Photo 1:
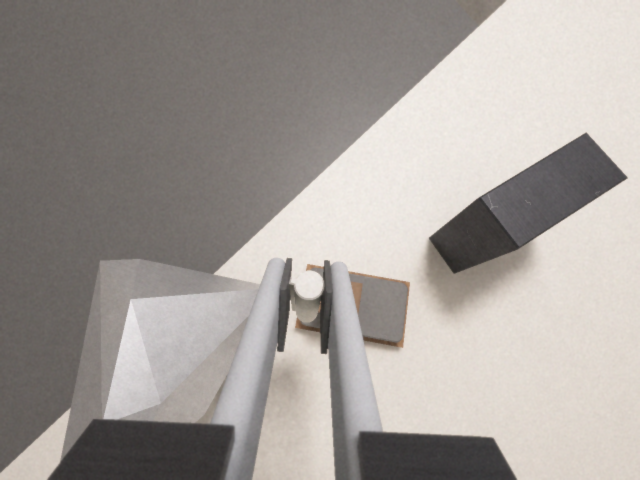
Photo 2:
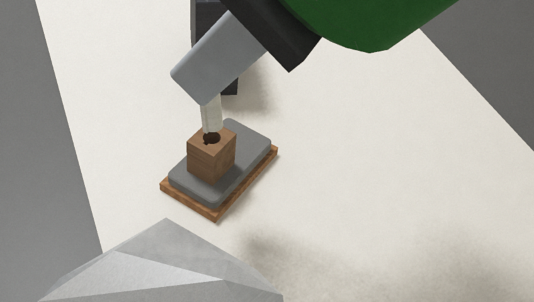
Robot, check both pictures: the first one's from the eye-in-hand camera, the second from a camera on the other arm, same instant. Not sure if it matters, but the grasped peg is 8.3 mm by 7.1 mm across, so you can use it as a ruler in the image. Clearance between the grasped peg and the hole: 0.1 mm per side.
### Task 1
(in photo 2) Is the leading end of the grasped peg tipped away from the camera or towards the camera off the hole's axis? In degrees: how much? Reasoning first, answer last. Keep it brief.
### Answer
Leading end at (213, 126)
10 mm back along its center line: (211, 104)
If it were straight, that would be at (214, 106)
The difference has a component of 2.2 px away from the camera
At about 1.97 px/mm, that's 2.2 / 1.97 = 1.1 mm
Its top leans asin(1.1 / 10) = 6° that way, so its leading end points towards the camera
=> 6° towards
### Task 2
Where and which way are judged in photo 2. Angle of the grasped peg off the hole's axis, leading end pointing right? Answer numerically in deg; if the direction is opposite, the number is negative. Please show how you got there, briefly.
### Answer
Leading end at (213, 126)
10 mm back along its center line: (211, 104)
If it were straight, that would be at (214, 106)
The difference has a component of 3.1 px left
At about 2.86 px/mm, that's 3.1 / 2.86 = 1.1 mm
Its top leans asin(1.1 / 10) = 6° that way, so its leading end points right
=> 6
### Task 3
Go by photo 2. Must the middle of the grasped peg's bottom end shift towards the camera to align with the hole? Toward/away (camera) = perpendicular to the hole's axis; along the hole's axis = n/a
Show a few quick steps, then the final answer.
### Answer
Leading end at (213, 126), hole at (211, 137)
Gap along the axis ≈ 20.2 mm
Pushed straight in, it lands at (212, 163)
Its miss has a component of 25.5 px towards the camera
Scale that way ≈ 1.87 px/mm
Offset = 25.5 / 1.87 = 13.6 mm
=> no
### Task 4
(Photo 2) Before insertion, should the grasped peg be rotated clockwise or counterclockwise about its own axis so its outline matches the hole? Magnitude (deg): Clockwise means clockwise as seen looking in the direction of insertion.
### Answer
4° counterclockwise
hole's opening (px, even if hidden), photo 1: (340, 297)
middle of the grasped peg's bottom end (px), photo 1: (306, 311)
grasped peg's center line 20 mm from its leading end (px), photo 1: (308, 297)
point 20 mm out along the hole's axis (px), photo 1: (343, 292)
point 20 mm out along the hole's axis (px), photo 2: (212, 101)
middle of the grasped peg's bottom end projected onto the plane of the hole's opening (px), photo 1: (308, 313)
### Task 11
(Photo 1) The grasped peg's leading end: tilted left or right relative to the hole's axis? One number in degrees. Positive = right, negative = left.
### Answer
-3
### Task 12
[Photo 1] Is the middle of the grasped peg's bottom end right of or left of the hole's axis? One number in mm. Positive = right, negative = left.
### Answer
-12.1
